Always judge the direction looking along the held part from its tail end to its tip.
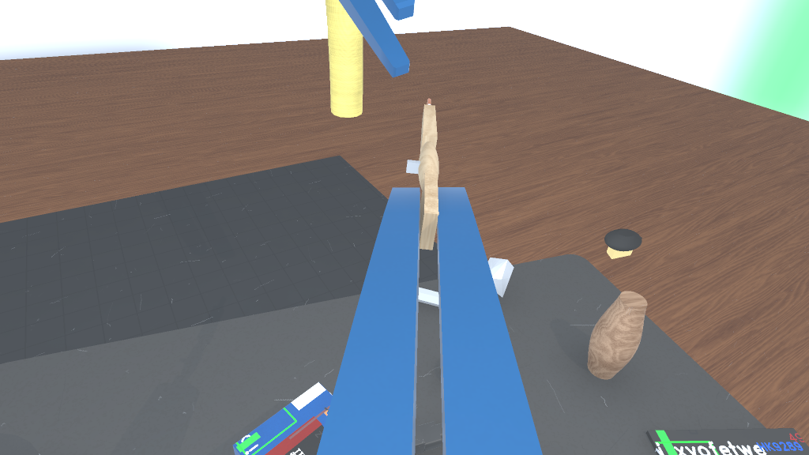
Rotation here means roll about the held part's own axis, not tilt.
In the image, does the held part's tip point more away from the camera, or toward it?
away
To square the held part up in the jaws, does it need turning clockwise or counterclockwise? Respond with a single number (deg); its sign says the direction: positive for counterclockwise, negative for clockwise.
8
